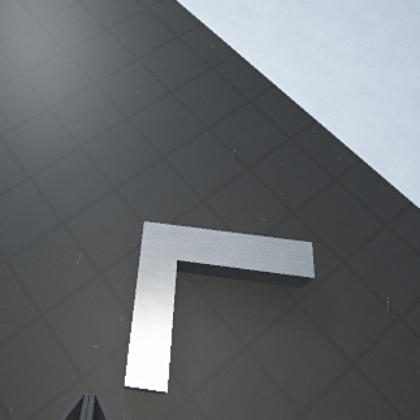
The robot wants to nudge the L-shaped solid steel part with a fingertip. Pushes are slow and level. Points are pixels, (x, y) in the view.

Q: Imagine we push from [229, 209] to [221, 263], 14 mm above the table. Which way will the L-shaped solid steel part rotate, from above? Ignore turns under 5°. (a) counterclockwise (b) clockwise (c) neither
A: b
